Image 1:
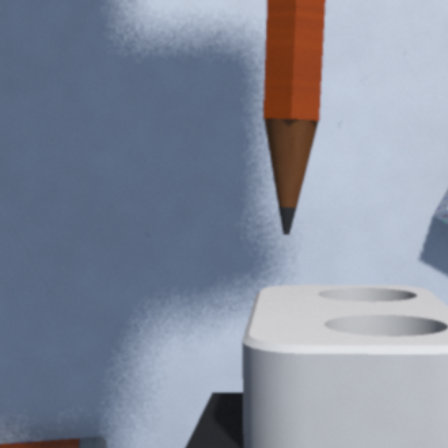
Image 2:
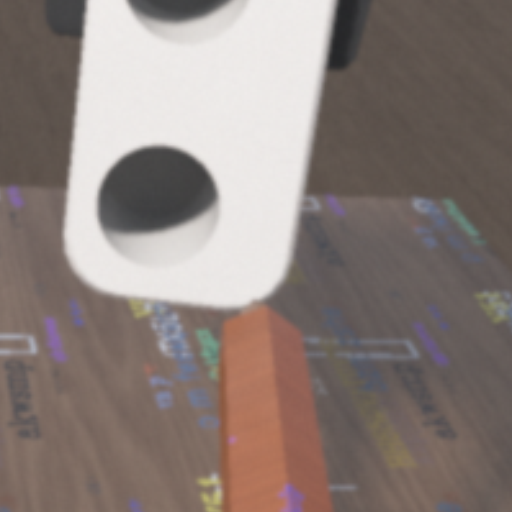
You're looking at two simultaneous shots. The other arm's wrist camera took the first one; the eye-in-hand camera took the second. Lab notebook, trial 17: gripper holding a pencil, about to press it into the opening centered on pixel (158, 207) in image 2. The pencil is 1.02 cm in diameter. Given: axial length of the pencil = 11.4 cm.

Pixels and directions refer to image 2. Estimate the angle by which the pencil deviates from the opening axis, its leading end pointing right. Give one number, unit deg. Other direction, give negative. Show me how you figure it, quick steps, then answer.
Leading end at (254, 302)
50 mm back along its center line: (269, 452)
If it were straight, that would be at (289, 461)
The difference has a component of 18.8 px left
At about 10.38 px/mm, that's 18.8 / 10.38 = 1.8 mm
Its tail end leans asin(1.8 / 50) = 2° that way, so its leading end points right
Final answer: 2

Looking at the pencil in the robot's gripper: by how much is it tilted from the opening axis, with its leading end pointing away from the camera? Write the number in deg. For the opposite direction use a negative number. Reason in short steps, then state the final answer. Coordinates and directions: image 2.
If it were straight, the pencil would be seen about 18° from end-on
It's seen about 17° from end-on
Its tail end leans 18 - 17 = 1° toward the camera, so its leading end points away from the camera
Final answer: 1

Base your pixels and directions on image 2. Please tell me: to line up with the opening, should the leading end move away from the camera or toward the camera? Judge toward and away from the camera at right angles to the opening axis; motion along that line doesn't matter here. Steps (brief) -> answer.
Image 2: leading end at (254, 302), opening at (158, 207)
Image 1: leading end at (286, 234), opening at (367, 294)
Let g be the gap along the axis, d the offset away from image 2's camera, and s the offset to the right in image 2
s ≈ 10.3 mm
In image 2 it looks 12.2 mm out along the axis: 0.25 g + 0.96 d - 0.1 s = 12.2
In image 1 it looks 9.7 mm out along the axis: 0.99 g + 0.13 d - 0.05 s = 9.7
Solving: g = 8.8 mm, d = 11.5 mm
Final answer: Toward

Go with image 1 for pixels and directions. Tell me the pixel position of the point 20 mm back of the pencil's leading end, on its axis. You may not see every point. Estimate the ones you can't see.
(291, 107)

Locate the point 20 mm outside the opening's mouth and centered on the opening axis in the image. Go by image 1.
(371, 163)

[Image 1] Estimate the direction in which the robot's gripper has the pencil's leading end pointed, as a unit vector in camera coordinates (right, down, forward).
[-0.04, 0.96, 0.28]

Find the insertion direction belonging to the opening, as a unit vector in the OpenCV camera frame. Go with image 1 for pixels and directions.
[0.00, 0.96, 0.27]

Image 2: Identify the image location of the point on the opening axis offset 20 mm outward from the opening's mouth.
(160, 251)

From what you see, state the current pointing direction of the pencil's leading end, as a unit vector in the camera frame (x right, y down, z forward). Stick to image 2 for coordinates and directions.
[0.03, -0.46, 0.89]

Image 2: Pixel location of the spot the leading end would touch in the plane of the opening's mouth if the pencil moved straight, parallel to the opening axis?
(250, 281)

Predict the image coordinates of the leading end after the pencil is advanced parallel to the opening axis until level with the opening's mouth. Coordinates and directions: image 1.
(286, 287)

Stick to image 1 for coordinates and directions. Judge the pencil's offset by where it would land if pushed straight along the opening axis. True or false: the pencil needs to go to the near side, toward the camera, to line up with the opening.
True

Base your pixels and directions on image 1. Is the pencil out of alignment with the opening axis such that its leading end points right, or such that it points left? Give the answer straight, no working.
Left

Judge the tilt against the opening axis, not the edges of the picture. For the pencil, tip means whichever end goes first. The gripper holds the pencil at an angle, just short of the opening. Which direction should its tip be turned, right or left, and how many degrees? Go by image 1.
Right, 2 degrees
